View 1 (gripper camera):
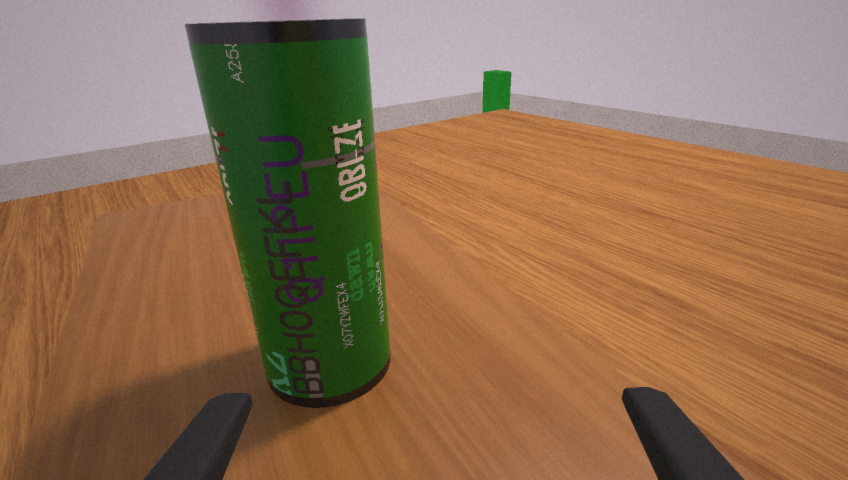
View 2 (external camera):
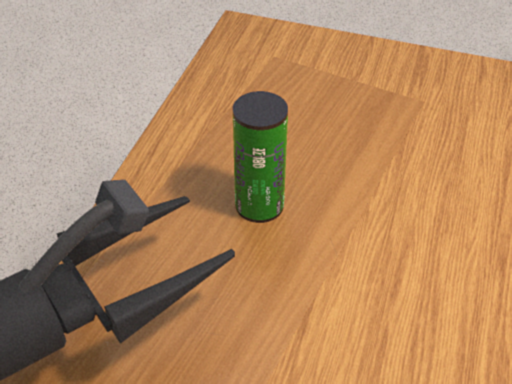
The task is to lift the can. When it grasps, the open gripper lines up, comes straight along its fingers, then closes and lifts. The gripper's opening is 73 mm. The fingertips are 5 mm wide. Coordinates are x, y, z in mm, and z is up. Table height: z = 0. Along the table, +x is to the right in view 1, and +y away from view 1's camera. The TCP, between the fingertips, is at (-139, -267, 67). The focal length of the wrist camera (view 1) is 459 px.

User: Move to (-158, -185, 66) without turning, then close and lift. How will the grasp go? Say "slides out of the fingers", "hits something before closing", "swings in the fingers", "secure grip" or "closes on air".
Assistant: hits something before closing
